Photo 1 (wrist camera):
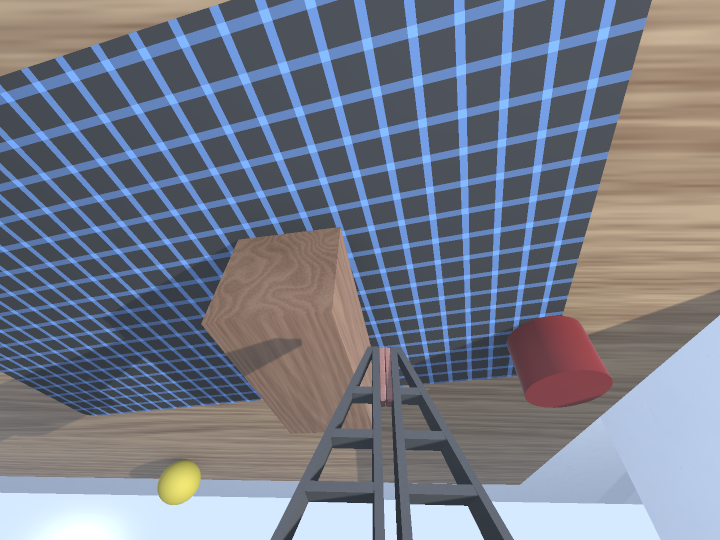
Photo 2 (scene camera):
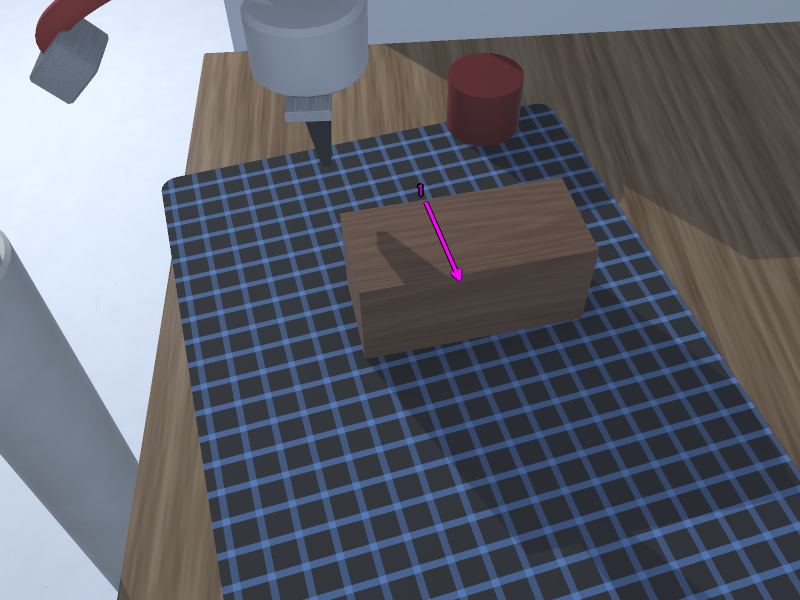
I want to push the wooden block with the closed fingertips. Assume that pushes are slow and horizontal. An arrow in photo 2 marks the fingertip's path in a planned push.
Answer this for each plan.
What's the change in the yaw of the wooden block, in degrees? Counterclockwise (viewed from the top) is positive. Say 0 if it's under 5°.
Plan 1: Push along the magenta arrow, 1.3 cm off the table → 0
